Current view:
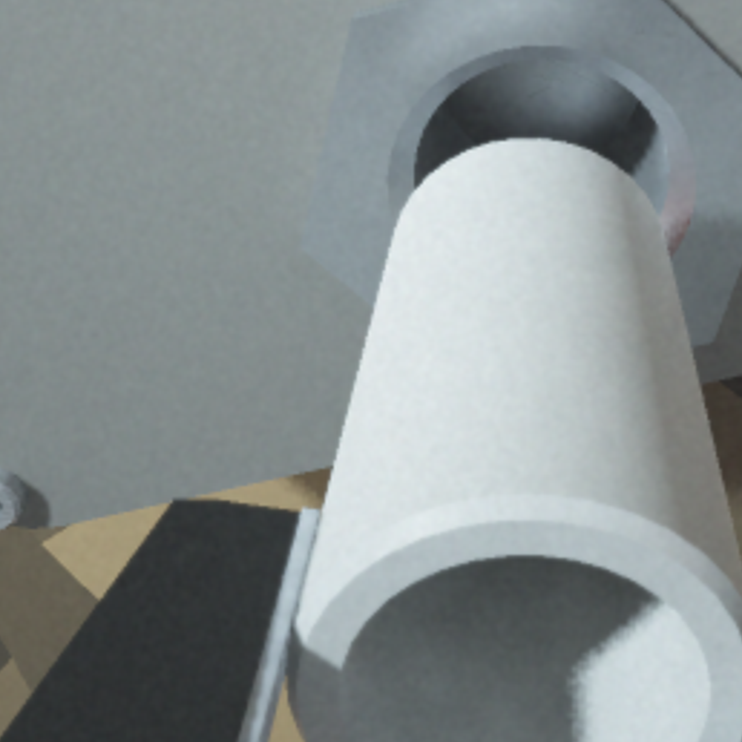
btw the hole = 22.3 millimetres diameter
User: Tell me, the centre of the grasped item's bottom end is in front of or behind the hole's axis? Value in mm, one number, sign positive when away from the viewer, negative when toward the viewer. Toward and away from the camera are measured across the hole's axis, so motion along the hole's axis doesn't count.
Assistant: -0.1
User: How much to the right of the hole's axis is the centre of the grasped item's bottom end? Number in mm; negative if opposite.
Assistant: -0.9
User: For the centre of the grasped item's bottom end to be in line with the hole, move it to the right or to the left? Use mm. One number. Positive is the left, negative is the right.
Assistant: -0.9
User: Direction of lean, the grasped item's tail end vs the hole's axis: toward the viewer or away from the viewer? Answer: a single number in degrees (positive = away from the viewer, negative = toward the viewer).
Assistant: 0
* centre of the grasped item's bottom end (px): [529, 263]
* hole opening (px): [541, 189]
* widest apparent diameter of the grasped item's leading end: 274 px
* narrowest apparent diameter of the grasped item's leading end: 238 px
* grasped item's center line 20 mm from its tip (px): [526, 487]
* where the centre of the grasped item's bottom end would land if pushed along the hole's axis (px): [530, 188]
